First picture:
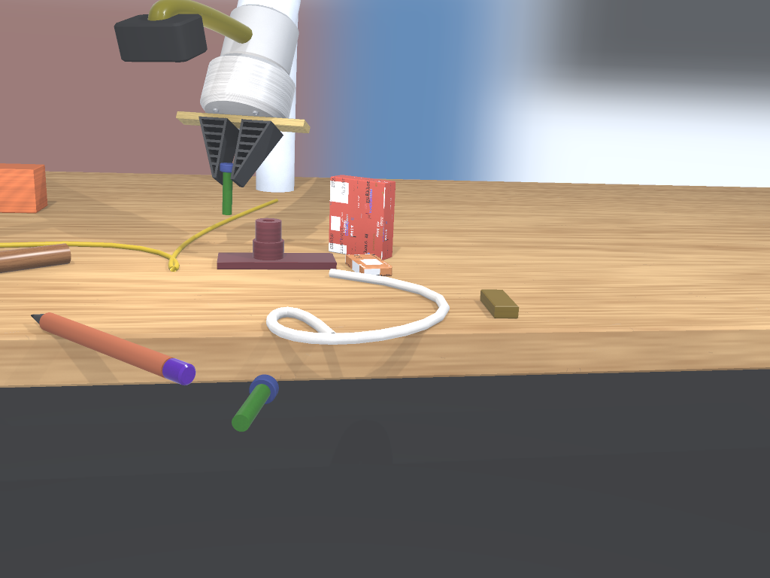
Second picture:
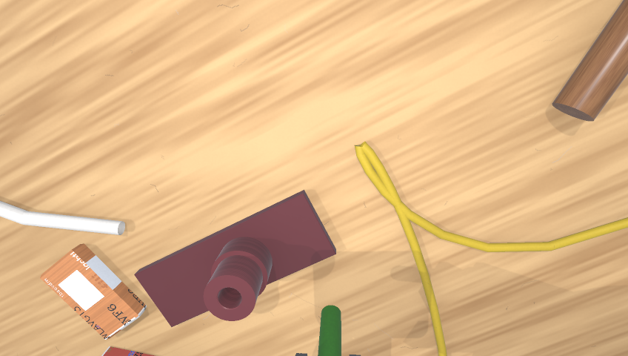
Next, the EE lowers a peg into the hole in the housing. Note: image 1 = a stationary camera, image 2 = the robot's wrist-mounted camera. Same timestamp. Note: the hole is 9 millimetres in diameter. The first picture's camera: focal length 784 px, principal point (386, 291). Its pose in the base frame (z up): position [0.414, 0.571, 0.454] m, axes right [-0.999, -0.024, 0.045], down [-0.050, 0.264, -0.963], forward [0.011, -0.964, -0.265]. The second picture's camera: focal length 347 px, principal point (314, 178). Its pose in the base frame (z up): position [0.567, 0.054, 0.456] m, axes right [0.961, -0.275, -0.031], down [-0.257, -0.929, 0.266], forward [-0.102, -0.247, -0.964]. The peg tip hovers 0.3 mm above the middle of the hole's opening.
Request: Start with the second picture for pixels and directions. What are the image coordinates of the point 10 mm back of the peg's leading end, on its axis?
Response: (330, 332)
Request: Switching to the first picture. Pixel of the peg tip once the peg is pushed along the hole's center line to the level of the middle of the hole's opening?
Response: (227, 214)
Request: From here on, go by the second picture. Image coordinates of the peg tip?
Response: (331, 313)
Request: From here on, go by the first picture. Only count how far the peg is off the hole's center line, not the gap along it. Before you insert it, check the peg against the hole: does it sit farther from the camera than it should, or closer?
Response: Farther
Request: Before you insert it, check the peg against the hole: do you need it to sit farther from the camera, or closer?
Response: Closer
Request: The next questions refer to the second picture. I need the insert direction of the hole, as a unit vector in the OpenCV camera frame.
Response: [0.03, -0.27, 0.96]
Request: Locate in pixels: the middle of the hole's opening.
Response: (229, 298)
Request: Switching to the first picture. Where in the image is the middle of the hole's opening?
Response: (268, 220)
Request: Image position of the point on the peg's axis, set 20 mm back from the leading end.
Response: (227, 188)
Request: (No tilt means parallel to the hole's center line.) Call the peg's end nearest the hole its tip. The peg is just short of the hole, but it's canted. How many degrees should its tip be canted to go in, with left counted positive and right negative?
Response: -2°
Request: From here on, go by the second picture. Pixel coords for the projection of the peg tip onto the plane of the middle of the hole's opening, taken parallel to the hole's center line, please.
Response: (331, 313)
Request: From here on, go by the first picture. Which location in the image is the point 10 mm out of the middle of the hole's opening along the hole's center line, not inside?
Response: (268, 207)
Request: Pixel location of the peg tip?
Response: (227, 214)
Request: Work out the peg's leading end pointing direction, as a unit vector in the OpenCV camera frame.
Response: [-0.08, 0.96, 0.28]
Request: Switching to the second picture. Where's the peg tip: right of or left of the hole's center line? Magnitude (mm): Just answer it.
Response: 38.2 mm right
